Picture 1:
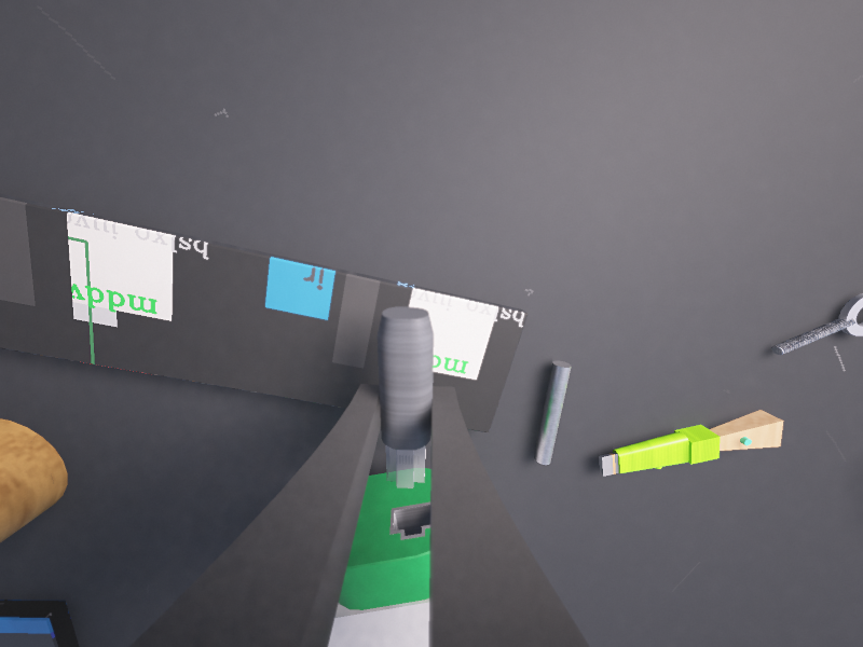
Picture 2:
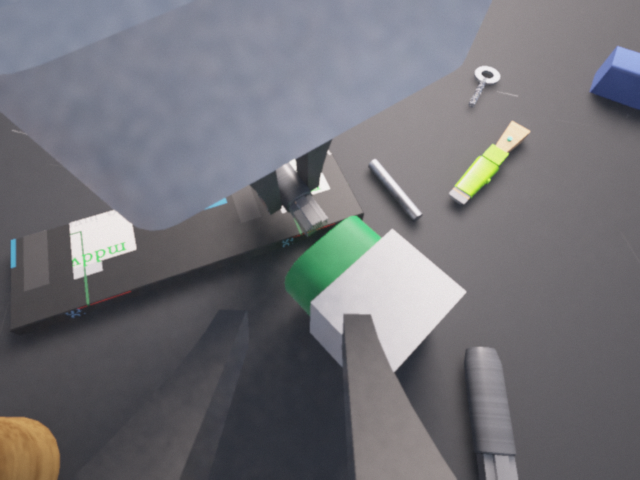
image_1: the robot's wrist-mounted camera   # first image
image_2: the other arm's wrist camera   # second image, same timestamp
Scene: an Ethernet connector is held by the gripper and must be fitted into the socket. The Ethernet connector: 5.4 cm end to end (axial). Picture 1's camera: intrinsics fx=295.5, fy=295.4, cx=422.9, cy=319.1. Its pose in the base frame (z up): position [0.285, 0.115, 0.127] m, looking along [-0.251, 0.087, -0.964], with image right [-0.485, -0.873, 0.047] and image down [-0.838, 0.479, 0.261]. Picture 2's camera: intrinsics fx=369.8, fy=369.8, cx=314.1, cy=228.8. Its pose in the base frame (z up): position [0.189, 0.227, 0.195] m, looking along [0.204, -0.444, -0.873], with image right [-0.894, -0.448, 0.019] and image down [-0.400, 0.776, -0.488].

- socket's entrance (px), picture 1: (412, 517)
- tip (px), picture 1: (406, 473)
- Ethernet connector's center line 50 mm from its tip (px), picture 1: (405, 327)
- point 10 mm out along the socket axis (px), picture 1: (407, 491)
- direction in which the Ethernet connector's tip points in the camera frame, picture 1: [-0.02, 0.94, 0.34]
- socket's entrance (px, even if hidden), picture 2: (335, 238)
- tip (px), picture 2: (317, 227)
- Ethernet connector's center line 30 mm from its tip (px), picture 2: (283, 179)
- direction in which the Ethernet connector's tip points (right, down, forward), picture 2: [0.55, 0.77, -0.32]
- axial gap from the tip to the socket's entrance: 11.3 mm
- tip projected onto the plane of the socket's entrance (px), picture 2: (335, 244)
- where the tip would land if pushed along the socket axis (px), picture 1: (412, 501)

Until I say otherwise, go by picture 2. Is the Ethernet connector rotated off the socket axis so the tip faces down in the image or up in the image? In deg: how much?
down, 11°

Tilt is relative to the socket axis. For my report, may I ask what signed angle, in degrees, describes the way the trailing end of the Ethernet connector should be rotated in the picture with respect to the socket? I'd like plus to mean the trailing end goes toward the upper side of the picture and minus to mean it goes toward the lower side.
-11°

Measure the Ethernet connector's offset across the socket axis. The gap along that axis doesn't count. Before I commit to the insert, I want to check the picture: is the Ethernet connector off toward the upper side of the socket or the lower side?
It's off toward the lower side in the picture.

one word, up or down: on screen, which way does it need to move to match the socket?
up

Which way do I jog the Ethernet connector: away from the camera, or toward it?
toward

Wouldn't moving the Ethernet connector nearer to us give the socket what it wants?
Yes

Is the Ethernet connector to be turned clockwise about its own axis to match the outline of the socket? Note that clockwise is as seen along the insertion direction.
no
